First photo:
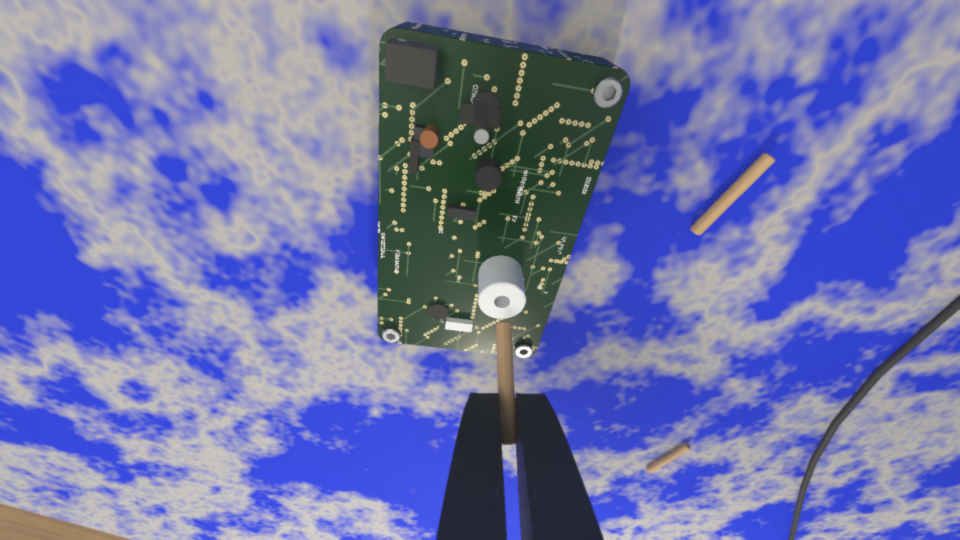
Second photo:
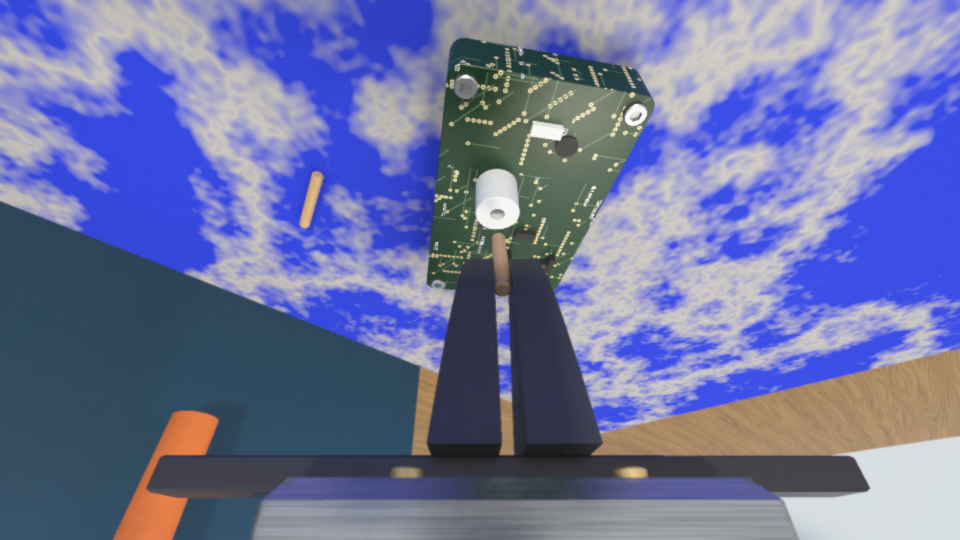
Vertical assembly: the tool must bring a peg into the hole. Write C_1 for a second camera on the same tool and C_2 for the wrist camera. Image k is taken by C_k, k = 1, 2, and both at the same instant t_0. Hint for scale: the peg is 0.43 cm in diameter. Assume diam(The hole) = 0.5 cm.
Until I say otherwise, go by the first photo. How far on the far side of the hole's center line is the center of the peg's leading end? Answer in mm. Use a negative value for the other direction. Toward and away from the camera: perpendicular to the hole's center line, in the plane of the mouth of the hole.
-0.7

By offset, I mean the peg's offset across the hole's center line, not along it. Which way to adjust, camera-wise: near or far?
Far.

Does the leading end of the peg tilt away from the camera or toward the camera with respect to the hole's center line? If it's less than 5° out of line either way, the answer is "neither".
Toward

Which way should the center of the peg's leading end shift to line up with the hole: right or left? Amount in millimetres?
0.1 mm left
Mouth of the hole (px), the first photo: [502, 301]
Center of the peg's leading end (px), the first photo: [503, 323]
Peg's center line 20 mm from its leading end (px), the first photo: [506, 396]
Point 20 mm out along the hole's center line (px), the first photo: [504, 351]
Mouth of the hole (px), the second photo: [497, 214]
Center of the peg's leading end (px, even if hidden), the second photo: [498, 238]
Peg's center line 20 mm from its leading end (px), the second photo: [500, 268]
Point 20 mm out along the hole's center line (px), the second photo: [499, 261]
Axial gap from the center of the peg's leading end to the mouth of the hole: 10.2 mm
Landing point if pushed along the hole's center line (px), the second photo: [497, 216]
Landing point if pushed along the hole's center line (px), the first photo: [502, 300]
